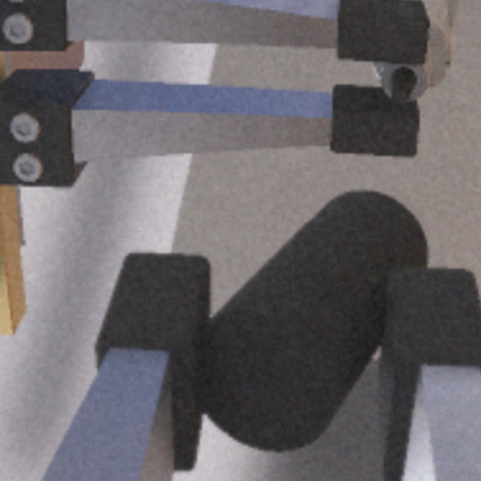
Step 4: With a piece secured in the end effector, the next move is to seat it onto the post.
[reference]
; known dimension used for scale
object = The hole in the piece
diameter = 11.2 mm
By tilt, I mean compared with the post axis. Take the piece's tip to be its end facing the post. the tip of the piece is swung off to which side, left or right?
right
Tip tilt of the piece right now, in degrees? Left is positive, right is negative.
-12°
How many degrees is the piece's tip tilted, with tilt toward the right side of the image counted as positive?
12°
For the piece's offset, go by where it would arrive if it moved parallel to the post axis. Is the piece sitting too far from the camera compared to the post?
No
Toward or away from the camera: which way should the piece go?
Away from the camera
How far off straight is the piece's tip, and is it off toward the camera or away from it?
2°, away from the camera
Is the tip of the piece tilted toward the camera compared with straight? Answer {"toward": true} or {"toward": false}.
{"toward": false}
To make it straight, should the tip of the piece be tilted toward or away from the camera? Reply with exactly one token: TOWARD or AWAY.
TOWARD
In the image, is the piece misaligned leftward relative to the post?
No
